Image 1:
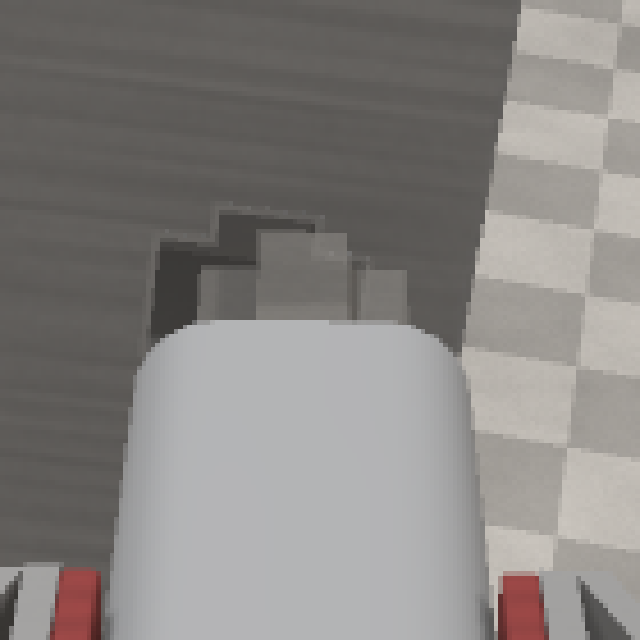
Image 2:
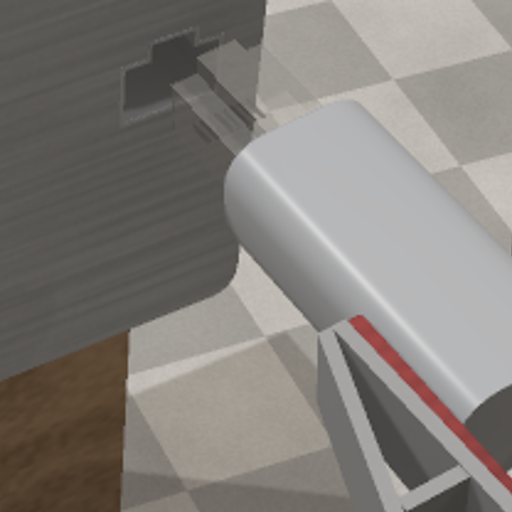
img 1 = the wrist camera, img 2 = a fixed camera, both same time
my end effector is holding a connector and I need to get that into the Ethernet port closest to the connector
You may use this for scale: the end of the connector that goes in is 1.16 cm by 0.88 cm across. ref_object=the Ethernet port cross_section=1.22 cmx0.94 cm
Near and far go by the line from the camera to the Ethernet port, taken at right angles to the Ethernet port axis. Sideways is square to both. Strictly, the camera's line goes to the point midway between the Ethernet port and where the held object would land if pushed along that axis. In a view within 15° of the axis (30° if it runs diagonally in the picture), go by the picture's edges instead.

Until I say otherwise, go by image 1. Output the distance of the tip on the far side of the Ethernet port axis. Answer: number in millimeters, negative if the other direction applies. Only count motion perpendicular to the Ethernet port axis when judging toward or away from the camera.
-1.7

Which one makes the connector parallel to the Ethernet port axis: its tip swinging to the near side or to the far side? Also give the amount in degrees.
0°

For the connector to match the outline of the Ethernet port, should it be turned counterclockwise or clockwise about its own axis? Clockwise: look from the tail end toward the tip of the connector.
Clockwise

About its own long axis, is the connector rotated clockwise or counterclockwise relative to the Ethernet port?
Counterclockwise

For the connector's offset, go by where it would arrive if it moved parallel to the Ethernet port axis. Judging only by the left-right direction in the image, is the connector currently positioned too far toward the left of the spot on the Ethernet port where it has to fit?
No

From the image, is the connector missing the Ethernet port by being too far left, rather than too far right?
No
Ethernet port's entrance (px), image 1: (256, 306)
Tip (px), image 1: (302, 319)
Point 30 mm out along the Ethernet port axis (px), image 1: (245, 555)
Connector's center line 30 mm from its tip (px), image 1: (300, 578)
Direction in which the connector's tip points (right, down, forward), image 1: [0.00, -0.47, 0.88]
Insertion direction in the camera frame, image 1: [0.00, -0.47, 0.88]
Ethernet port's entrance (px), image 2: (171, 80)
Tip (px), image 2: (216, 86)
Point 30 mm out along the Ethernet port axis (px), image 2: (322, 245)
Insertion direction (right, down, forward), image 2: [-0.52, -0.69, 0.50]
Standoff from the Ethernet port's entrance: 5.2 mm
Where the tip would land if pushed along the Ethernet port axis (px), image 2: (191, 59)
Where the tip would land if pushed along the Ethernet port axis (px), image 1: (303, 282)

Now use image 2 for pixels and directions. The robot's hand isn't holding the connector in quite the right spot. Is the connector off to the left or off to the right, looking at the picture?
It's off to the right.
